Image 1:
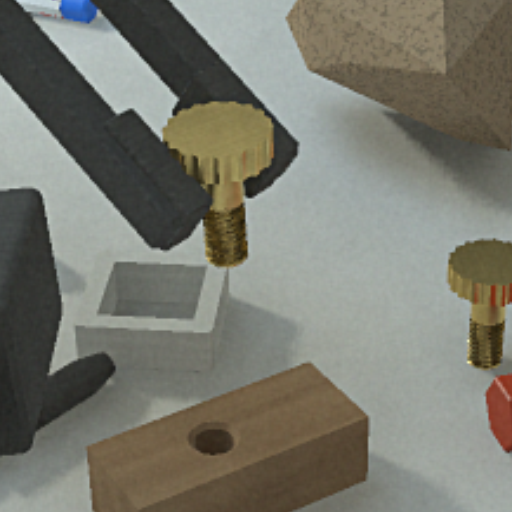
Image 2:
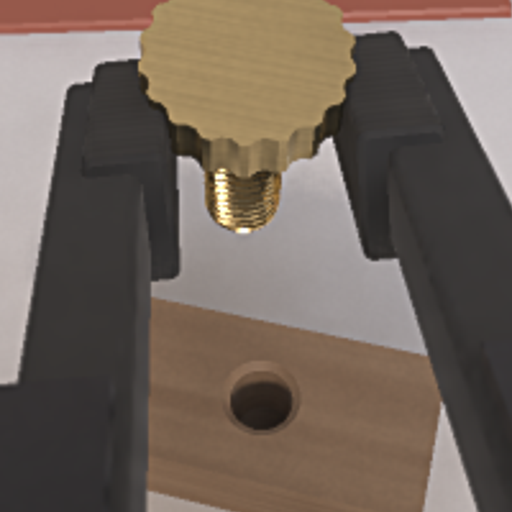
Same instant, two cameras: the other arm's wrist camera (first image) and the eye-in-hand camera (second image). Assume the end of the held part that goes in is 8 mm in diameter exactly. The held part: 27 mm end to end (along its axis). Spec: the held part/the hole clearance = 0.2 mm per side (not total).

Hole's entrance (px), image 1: (213, 437)
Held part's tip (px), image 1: (227, 256)
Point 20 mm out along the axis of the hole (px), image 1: (210, 357)
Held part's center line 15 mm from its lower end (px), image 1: (221, 187)
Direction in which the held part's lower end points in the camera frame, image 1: [0.08, 0.81, 0.59]
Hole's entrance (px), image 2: (261, 397)
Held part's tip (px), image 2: (242, 201)
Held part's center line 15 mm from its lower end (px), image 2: (244, 124)
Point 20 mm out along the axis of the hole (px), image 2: (255, 337)
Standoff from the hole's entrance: 45.0 mm
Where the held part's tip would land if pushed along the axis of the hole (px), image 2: (256, 363)
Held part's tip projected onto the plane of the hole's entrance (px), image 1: (232, 447)

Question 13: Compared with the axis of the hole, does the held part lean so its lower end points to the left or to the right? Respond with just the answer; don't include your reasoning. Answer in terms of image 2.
Left

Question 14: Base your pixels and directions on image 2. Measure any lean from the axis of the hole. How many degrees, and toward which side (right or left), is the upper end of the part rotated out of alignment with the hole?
3° to the right

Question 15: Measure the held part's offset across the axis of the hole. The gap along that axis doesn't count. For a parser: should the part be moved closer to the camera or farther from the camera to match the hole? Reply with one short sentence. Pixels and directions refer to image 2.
It should be moved closer to the camera.

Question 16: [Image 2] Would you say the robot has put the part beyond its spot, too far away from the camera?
Yes
